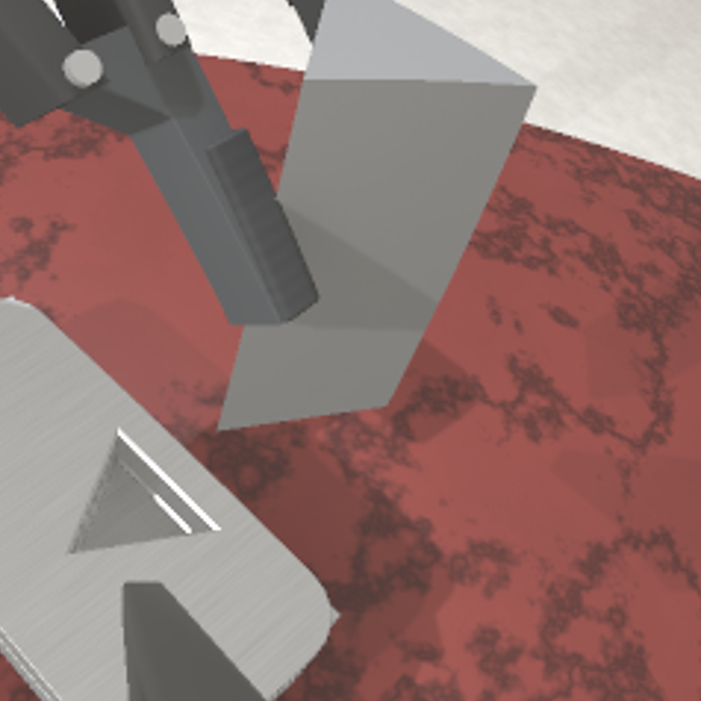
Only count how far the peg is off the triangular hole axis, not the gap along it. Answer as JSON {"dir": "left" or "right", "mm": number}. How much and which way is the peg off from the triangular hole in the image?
{"dir": "right", "mm": 29.5}

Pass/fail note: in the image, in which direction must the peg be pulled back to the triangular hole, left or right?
Left

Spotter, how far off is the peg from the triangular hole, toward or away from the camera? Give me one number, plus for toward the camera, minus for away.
+4.9 mm

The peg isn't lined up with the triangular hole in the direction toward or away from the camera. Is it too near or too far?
Too near
